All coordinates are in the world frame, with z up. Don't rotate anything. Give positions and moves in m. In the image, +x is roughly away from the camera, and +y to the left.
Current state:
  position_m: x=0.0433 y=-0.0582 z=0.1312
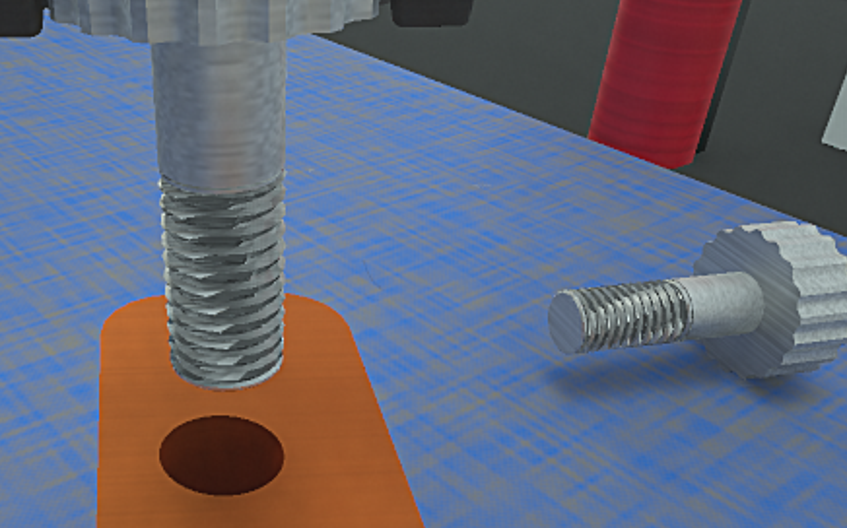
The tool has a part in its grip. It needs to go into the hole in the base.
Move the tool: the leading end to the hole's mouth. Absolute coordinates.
x=0.0354 y=-0.0585 z=0.1211
